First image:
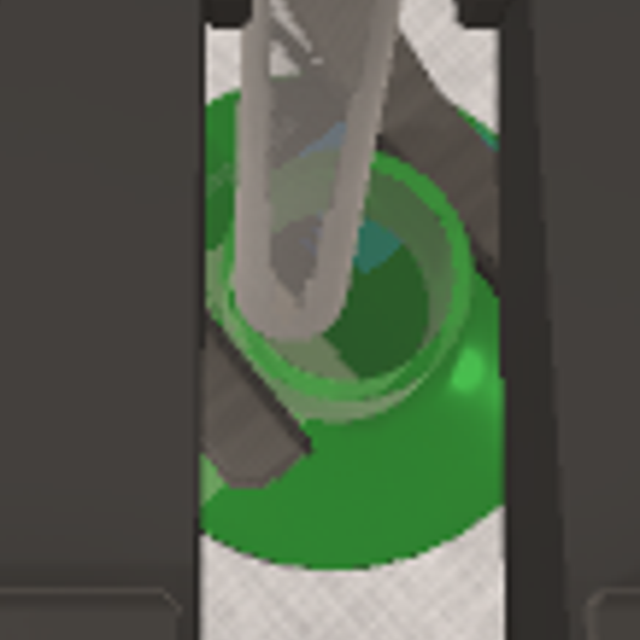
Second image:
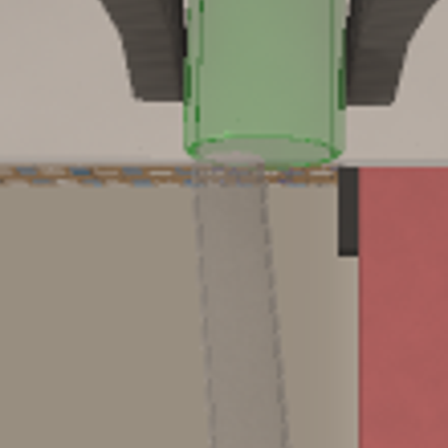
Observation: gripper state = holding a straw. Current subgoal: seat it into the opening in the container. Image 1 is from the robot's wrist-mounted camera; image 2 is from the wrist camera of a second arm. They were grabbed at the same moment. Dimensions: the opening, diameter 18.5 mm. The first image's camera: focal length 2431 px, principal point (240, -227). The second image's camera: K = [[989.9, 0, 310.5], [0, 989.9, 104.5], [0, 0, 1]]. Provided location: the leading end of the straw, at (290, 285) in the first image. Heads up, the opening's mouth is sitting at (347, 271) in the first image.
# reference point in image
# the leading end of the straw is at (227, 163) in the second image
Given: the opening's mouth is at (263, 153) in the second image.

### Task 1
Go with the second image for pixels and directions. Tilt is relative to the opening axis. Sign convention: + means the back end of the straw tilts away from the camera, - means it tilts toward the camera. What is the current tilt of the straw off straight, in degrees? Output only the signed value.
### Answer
-6.9
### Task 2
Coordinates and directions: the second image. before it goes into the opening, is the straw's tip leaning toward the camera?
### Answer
no
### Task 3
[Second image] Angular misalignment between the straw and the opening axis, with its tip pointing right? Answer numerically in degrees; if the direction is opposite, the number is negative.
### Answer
-6.1
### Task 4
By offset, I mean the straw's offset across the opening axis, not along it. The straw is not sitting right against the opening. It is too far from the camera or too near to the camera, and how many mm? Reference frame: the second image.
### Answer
Too near to the camera, by 1.9 mm.
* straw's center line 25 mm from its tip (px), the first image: (299, 197)
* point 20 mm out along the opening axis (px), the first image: (357, 243)
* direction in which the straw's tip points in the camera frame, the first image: [-0.01, 0.46, 0.89]
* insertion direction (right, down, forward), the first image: [0.00, 0.31, 0.95]
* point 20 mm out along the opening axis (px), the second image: (260, 303)
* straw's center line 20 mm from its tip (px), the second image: (239, 314)
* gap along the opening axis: 2.0 mm
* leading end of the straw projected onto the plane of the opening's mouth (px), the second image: (227, 149)
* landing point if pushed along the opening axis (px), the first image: (289, 287)
